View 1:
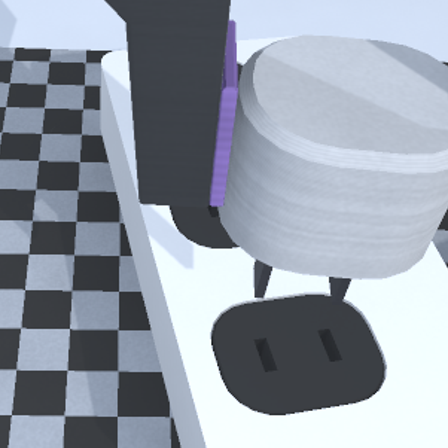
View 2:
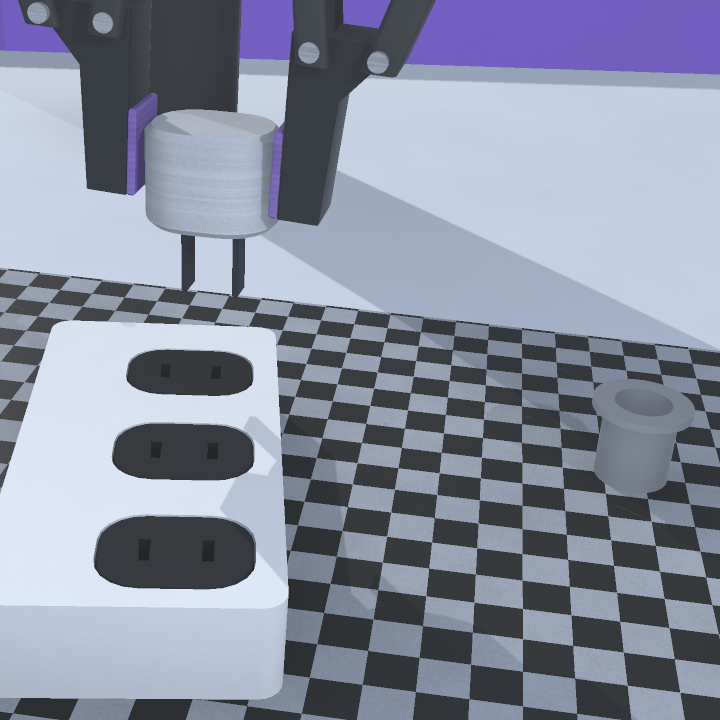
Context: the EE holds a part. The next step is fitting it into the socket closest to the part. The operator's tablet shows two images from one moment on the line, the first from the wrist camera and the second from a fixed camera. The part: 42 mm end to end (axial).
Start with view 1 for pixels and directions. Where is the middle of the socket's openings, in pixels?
(297, 349)
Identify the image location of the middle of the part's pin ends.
(296, 287)
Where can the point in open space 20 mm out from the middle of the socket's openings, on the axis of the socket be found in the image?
(319, 283)
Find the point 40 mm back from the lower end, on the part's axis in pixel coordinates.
(359, 101)
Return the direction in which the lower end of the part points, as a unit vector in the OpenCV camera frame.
[-0.08, 0.67, 0.74]
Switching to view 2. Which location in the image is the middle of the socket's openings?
(190, 371)
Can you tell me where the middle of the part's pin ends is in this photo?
(213, 289)
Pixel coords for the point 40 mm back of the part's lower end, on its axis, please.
(213, 130)
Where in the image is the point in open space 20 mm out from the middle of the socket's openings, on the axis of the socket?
(192, 298)
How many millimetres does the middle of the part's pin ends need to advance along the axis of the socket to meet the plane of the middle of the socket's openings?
21.9 mm
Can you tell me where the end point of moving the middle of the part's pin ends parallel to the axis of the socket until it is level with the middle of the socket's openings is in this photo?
(210, 369)
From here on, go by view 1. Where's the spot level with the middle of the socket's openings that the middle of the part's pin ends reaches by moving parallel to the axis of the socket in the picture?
(274, 361)
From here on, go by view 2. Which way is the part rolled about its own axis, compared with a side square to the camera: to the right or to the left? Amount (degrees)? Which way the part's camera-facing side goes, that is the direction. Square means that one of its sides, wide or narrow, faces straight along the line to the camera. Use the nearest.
left, 16 deg
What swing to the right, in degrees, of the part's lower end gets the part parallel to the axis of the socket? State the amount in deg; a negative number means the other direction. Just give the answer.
-1
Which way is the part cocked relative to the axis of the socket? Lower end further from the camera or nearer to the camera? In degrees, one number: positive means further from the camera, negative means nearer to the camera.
-1
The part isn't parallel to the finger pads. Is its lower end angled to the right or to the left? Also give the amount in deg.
right, 3 deg
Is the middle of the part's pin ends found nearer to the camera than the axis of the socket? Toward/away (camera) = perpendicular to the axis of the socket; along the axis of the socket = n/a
no
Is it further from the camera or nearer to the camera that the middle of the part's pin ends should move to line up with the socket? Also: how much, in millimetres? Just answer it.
nearer, 1.5 mm
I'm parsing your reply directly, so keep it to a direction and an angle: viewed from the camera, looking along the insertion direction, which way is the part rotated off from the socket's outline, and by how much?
clockwise 15°
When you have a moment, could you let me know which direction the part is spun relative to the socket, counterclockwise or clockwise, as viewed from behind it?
Clockwise
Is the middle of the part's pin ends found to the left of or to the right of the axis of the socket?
right
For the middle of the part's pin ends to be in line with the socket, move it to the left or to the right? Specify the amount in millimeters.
left, 5.1 mm
